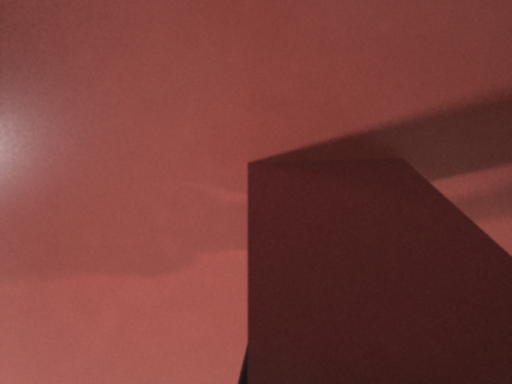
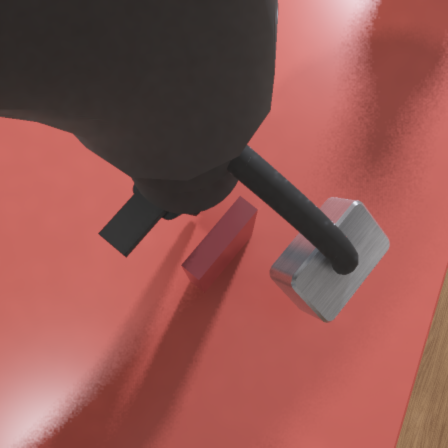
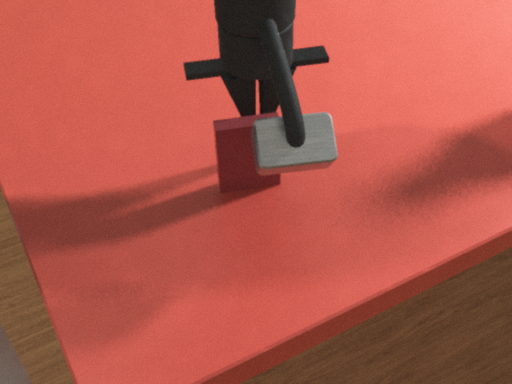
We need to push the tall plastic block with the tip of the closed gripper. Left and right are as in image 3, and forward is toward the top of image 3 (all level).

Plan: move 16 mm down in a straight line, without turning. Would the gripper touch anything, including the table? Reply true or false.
true
